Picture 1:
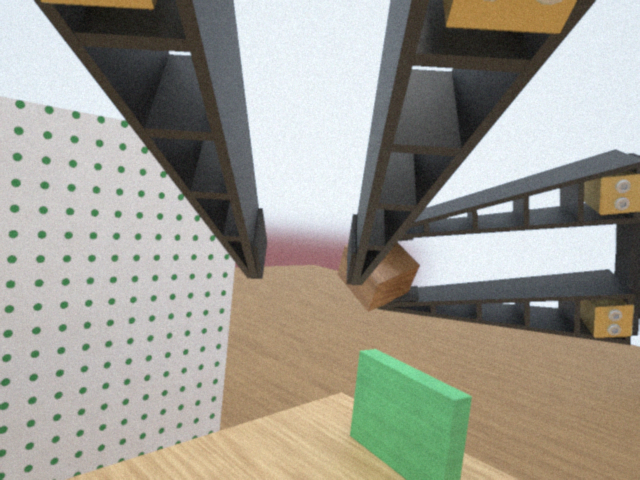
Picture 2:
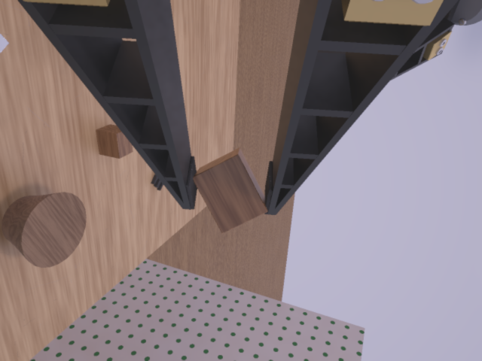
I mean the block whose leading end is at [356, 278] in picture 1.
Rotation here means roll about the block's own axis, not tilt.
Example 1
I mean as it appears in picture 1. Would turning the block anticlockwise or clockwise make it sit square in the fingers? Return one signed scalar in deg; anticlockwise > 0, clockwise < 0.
31
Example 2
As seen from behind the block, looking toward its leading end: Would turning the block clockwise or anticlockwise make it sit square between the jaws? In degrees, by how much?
31° clockwise
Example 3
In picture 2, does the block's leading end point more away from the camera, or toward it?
Away
